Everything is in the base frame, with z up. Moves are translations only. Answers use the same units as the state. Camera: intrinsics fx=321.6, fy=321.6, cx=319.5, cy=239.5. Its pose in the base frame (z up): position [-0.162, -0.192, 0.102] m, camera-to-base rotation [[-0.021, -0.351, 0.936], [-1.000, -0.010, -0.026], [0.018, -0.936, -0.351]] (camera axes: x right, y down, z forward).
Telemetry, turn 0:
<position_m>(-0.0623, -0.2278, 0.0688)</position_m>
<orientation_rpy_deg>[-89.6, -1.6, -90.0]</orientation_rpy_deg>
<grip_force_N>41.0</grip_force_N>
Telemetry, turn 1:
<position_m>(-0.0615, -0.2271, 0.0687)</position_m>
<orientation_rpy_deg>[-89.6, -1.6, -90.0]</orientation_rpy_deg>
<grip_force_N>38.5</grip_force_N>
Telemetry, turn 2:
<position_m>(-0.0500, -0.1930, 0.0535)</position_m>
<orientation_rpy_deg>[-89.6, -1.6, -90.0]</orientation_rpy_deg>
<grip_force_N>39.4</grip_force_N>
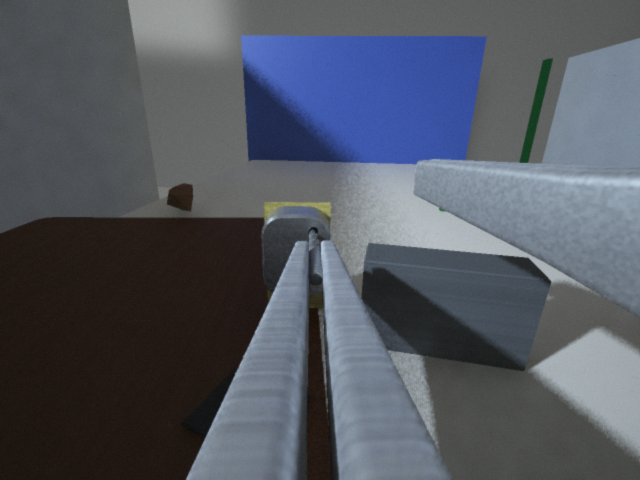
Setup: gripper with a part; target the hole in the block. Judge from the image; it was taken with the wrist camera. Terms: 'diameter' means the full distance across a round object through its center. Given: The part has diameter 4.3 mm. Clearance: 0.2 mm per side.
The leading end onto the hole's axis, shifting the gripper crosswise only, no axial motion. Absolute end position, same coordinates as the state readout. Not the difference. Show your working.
Now at (-0.0500, -0.1930, 0.0535)
Move by (0.0000, 0.0000, 0.0007)
x: -0.0500 + 0.0000 = -0.0500
y: -0.1930 + 0.0000 = -0.1930
z: 0.0535 + 0.0007 = 0.0542
Final answer: (-0.0500, -0.1930, 0.0542)
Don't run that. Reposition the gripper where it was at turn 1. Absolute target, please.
(-0.0615, -0.2271, 0.0687)
